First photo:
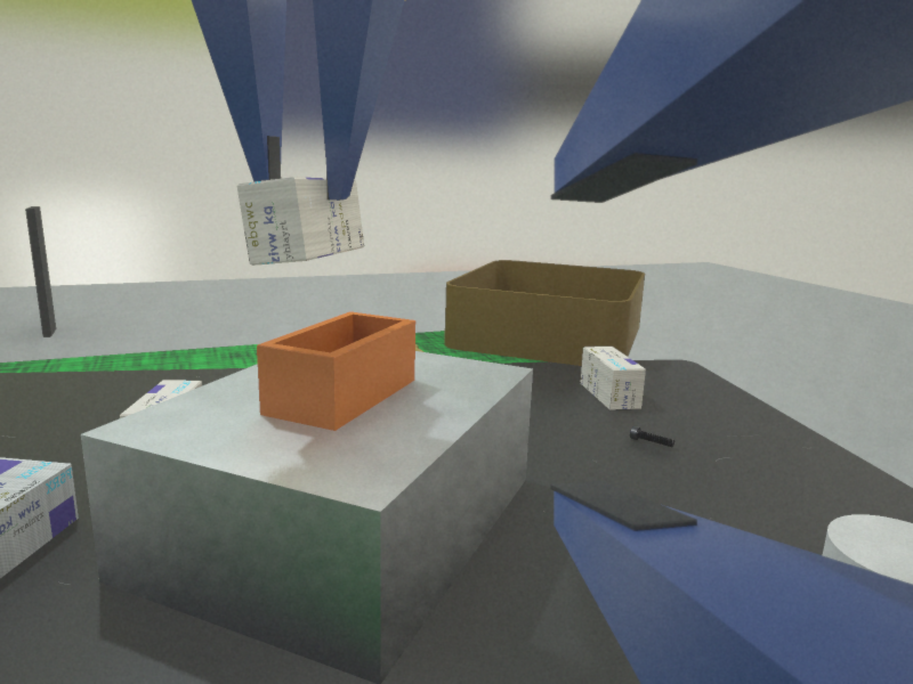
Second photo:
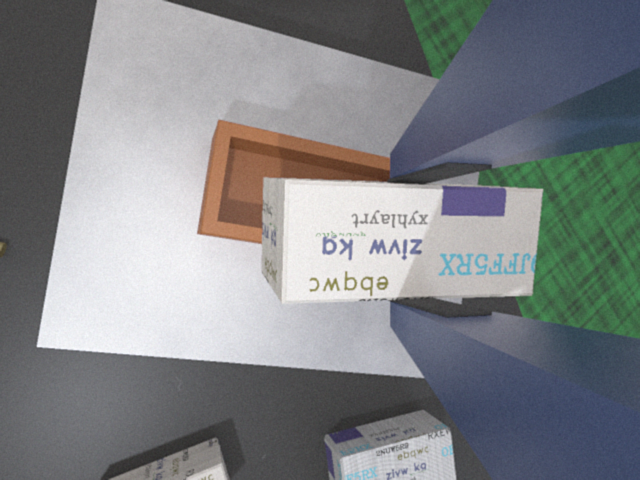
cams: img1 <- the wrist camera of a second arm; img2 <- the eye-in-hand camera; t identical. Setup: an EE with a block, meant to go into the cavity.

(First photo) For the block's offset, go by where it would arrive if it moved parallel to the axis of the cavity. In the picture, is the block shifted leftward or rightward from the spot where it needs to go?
It's shifted leftward.
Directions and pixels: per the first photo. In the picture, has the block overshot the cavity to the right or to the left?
It has overshot to the left.
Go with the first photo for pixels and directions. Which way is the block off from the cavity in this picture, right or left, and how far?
Left, 12 mm
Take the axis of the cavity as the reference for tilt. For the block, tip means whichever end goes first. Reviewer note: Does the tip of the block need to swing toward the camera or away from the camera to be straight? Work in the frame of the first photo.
The tip needs to swing 5° away from the camera.
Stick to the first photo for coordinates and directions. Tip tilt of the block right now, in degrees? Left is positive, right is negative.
-7°
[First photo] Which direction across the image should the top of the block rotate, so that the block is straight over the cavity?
Right
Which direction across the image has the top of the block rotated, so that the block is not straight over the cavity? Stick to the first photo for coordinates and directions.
Left
